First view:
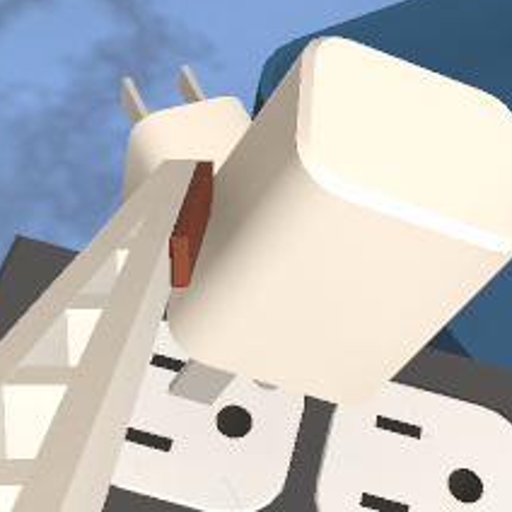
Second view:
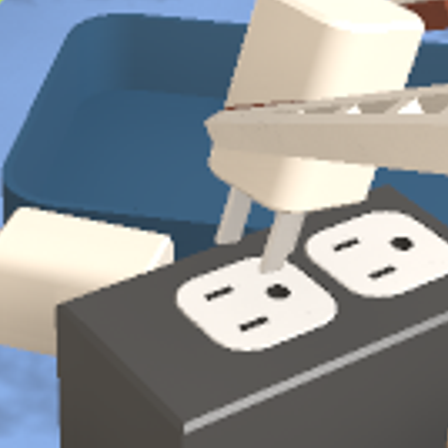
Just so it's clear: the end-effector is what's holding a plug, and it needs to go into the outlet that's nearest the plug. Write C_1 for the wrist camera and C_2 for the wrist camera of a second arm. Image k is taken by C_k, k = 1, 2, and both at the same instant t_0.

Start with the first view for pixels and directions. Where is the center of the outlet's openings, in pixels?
[195, 410]
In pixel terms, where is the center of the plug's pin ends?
[227, 365]
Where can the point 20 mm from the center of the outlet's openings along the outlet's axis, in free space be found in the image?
[211, 328]
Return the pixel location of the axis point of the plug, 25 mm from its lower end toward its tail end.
[305, 272]
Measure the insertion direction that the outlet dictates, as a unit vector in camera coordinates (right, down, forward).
[-0.19, 0.78, 0.60]
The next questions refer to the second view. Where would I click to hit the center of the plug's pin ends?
[264, 253]
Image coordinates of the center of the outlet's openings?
[255, 300]
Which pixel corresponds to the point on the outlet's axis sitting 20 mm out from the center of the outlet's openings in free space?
[260, 222]
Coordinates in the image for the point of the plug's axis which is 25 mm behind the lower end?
[298, 145]
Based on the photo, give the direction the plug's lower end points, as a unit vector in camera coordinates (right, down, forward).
[-0.27, 0.86, 0.43]
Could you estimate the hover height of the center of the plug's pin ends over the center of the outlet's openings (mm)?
10
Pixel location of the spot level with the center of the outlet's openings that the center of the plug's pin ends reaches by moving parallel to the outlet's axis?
[261, 291]
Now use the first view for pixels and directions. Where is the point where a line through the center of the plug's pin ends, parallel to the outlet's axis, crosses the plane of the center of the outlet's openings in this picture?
[218, 404]
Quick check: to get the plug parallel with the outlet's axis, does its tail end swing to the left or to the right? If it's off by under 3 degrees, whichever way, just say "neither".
left
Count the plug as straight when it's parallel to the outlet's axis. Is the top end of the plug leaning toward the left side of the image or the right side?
Right side
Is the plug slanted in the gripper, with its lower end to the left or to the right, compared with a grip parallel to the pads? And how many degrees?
27.8 degrees left
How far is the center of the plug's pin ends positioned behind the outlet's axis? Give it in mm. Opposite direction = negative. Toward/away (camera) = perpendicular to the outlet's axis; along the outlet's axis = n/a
2
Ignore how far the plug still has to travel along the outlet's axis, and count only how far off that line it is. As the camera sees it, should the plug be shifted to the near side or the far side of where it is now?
the near side
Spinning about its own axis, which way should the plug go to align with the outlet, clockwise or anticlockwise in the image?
It should go clockwise.
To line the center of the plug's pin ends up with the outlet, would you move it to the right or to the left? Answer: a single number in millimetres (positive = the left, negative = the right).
3
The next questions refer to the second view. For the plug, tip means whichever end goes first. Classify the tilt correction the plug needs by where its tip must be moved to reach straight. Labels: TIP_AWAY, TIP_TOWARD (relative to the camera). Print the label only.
TIP_AWAY
